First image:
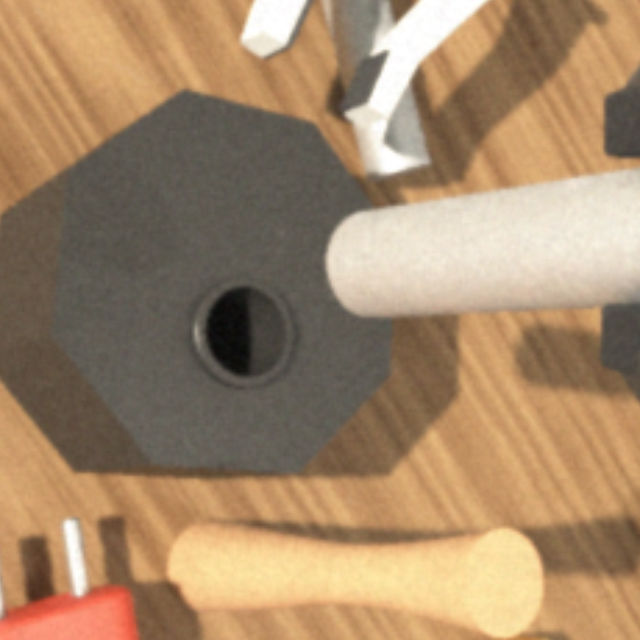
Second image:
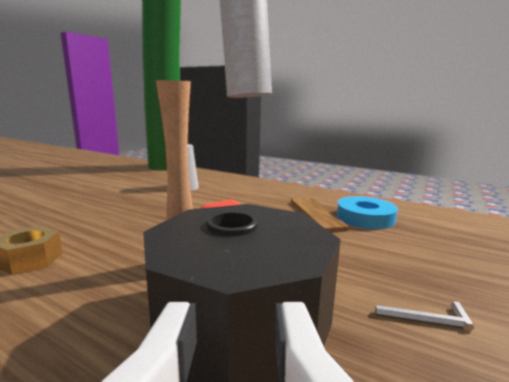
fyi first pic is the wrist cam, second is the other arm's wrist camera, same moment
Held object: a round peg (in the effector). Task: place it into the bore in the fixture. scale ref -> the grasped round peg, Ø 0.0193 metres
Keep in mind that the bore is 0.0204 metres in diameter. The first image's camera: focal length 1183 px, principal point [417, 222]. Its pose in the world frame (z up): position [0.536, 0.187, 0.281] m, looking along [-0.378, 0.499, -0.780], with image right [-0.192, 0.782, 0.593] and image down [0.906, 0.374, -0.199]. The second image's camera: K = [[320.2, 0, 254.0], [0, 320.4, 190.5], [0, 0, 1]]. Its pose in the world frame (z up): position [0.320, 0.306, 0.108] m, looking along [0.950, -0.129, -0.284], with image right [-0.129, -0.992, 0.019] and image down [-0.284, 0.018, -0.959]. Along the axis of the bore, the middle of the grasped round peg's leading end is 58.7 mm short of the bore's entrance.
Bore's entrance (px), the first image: [246, 331]
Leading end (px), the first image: [370, 264]
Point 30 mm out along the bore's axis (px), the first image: [317, 312]
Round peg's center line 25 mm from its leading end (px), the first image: [461, 255]
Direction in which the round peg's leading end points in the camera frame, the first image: [-0.63, 0.09, 0.77]
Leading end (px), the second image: [249, 95]
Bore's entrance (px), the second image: [232, 219]
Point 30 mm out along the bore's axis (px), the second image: [232, 159]
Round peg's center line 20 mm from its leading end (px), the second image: [246, 45]
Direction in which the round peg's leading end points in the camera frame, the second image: [0.07, 0.98, 0.21]
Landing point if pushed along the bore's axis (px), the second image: [247, 221]
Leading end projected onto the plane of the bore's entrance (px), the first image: [220, 310]

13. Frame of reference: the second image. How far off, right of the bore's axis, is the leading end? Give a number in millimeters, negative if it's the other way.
7.6

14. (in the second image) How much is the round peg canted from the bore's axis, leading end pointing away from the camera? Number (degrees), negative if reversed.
-5

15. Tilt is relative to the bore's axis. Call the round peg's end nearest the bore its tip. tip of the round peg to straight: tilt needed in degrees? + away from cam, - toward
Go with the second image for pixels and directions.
+5°

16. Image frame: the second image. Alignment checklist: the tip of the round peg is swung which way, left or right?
right

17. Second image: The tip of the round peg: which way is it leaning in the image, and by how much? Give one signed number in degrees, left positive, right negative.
-5°

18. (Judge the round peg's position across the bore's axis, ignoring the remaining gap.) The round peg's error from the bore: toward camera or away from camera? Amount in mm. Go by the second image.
Toward camera, 1.8 mm.

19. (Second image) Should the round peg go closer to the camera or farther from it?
Farther
